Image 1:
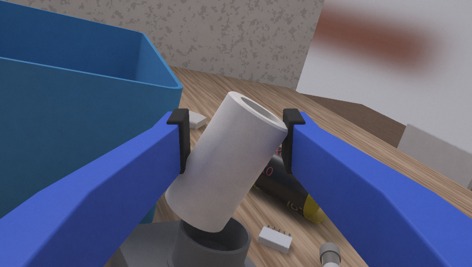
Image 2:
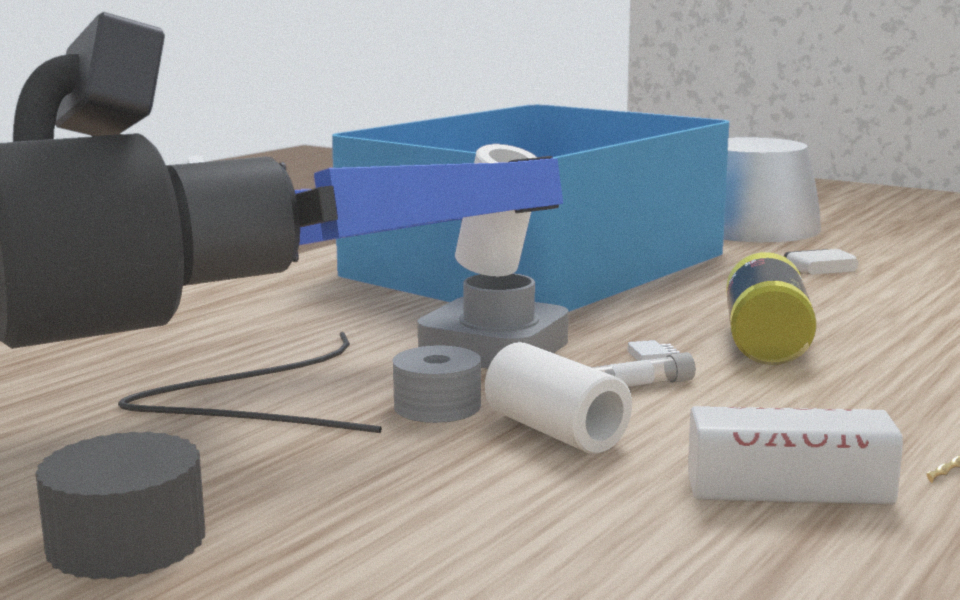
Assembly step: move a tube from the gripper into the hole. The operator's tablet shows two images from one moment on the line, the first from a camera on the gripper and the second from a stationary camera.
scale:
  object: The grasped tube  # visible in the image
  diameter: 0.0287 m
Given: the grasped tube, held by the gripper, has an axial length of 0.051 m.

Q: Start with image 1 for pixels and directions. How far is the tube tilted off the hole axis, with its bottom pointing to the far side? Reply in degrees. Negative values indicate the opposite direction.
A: -4.5
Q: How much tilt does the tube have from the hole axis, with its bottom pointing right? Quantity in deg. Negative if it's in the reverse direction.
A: -17.0
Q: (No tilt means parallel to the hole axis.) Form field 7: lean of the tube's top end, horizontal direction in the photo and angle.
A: Right, 17.0°
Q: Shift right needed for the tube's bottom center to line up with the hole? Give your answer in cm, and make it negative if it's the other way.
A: 1.09
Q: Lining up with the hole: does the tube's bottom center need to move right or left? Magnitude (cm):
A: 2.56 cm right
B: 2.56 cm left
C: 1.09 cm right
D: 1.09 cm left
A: C
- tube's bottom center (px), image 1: (195, 209)
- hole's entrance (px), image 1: (216, 229)
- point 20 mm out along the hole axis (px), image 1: (227, 189)
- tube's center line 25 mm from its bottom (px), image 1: (226, 161)
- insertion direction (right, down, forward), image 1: [-0.26, 0.92, 0.30]
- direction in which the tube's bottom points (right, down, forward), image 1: [-0.53, 0.82, 0.21]
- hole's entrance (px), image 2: (499, 281)
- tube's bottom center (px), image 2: (486, 260)
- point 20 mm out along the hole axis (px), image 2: (498, 237)
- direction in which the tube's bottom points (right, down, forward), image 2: [-0.19, 0.86, 0.48]
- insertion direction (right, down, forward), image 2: [0.01, 0.96, 0.27]
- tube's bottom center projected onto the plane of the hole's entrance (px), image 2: (486, 276)
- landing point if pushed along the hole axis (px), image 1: (191, 223)
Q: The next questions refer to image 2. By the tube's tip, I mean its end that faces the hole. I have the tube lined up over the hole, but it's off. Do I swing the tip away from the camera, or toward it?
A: Toward the camera.
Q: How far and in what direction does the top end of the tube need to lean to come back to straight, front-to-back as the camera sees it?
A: 13.3° away from the camera
